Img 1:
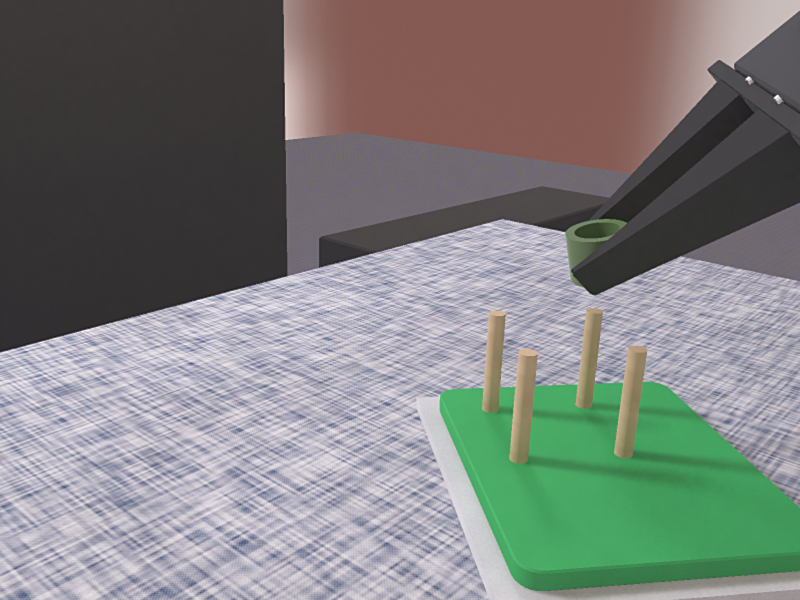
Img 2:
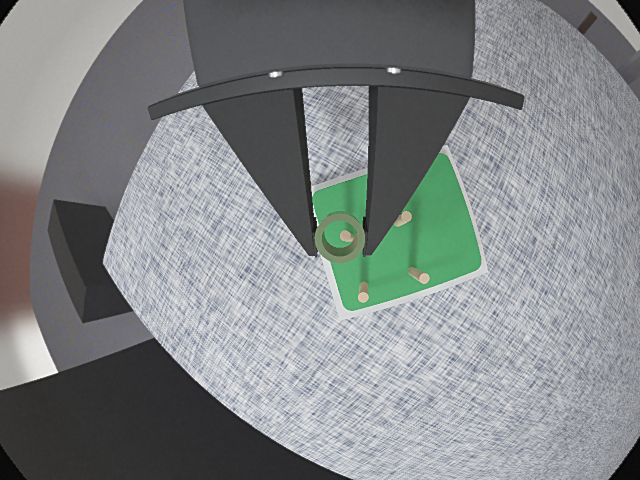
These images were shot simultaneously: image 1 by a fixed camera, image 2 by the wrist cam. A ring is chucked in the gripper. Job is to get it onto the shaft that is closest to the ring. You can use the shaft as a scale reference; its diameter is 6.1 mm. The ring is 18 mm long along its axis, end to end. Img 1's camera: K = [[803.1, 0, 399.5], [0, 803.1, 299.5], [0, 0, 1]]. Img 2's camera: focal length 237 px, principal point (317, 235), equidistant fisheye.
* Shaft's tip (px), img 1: (594, 310)
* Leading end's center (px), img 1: (601, 276)
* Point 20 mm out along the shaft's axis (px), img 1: (600, 258)
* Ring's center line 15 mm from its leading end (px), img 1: (597, 237)
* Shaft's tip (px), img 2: (345, 235)
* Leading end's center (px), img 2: (339, 232)
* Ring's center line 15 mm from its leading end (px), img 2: (339, 237)
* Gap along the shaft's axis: 13.0 mm
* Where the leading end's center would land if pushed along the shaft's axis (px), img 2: (342, 233)
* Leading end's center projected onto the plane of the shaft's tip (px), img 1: (597, 309)
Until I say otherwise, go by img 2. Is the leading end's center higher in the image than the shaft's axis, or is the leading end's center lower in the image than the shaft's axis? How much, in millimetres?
Higher, 1.2 mm
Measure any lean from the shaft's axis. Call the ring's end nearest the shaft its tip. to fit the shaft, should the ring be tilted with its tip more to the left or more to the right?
right
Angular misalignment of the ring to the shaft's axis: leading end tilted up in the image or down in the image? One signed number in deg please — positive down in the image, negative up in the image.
-12
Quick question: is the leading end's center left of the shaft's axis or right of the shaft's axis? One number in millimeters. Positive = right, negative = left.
-1.6
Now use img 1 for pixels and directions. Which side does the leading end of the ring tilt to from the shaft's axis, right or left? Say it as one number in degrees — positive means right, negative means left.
11
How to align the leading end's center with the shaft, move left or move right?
Left
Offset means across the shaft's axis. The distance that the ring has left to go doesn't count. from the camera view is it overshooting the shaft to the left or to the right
to the right
